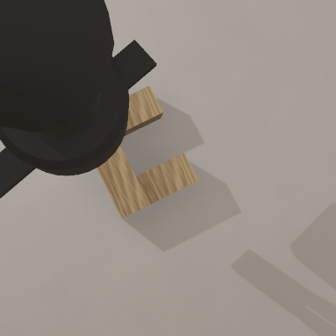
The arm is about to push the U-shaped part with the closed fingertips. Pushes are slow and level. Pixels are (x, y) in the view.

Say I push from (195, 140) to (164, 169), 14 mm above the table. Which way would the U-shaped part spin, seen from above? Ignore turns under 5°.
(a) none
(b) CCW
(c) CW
c
